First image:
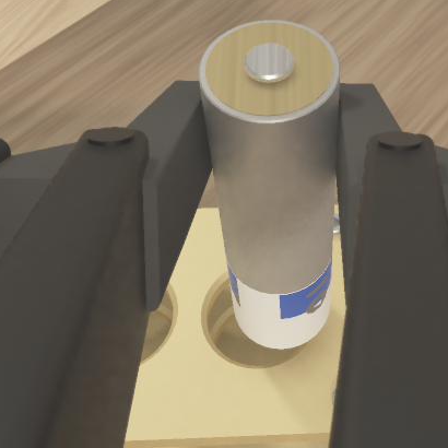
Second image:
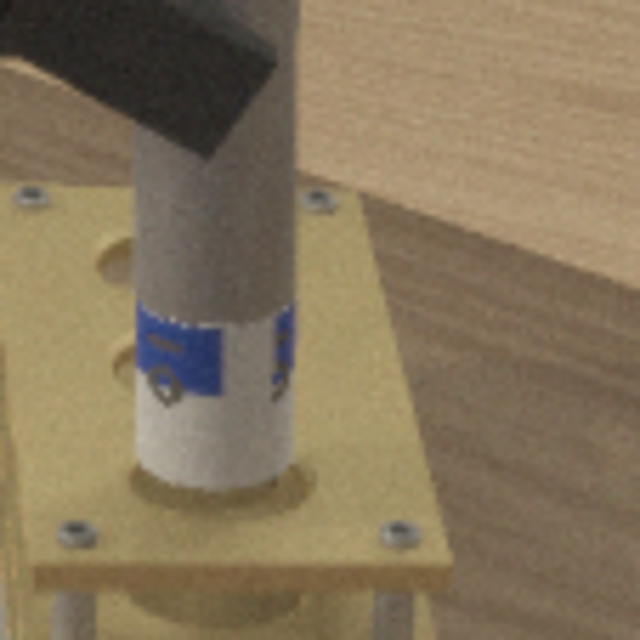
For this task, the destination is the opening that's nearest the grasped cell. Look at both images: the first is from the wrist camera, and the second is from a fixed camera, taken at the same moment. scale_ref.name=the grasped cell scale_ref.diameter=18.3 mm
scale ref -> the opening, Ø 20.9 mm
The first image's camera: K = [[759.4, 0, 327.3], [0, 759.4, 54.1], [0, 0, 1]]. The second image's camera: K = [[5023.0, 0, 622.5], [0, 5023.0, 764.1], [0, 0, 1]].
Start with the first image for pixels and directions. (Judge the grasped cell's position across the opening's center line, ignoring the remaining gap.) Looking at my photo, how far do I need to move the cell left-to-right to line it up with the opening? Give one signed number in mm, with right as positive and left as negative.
-4.3 mm
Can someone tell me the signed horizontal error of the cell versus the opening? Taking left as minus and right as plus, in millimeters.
+4.3 mm
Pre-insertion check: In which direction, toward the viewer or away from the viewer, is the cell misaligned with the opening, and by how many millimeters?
Toward the viewer, 1.4 mm
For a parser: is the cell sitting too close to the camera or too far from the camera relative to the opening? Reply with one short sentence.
It is too close to the camera.
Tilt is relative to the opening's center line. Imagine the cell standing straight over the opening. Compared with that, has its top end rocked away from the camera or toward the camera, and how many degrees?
Toward the camera, 3 degrees.
